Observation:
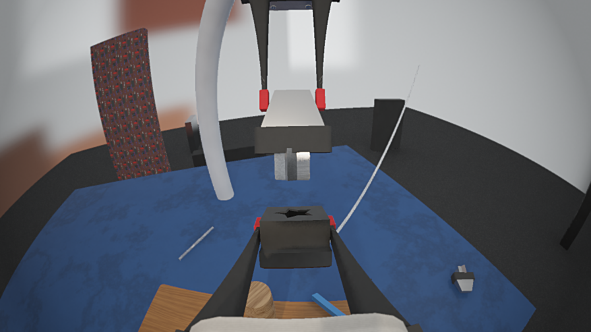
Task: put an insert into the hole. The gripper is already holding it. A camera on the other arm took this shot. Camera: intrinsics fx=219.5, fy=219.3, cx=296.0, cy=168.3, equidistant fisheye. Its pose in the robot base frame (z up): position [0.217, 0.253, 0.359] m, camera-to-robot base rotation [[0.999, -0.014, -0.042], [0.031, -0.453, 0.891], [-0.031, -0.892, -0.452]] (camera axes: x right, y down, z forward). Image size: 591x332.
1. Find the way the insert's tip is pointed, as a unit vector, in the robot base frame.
[0.00, -0.42, -0.91]
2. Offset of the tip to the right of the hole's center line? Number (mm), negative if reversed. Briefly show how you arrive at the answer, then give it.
Tip at (293, 179), hole at (294, 212)
Gap along the axis ≈ 24.4 mm
Pushed straight in, it lands at (294, 212)
Its miss has a component of 0.0 px left
Scale that way ≈ 1.37 px/mm
Offset = 0.0 / 1.37 = 0.0 mm
Final answer: 0.0
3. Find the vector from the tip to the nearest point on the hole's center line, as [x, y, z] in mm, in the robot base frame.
[0.0, 0.0, 0.0]
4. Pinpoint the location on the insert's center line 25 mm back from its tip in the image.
(293, 144)
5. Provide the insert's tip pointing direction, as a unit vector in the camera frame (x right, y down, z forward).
[0.02, 1.00, 0.04]
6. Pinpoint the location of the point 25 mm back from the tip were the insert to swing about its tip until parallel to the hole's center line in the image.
(293, 144)
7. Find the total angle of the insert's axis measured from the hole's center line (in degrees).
0°
